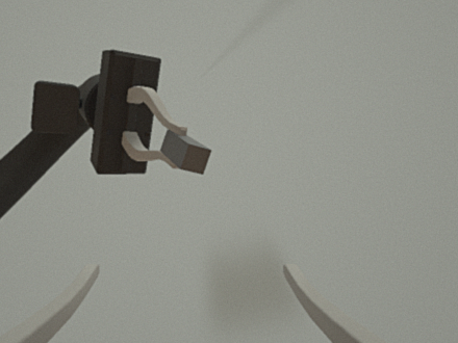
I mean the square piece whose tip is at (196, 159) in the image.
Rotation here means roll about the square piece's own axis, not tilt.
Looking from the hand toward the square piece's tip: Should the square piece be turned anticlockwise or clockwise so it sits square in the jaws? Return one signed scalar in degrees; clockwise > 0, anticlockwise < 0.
11
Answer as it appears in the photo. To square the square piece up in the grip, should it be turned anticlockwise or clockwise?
anticlockwise
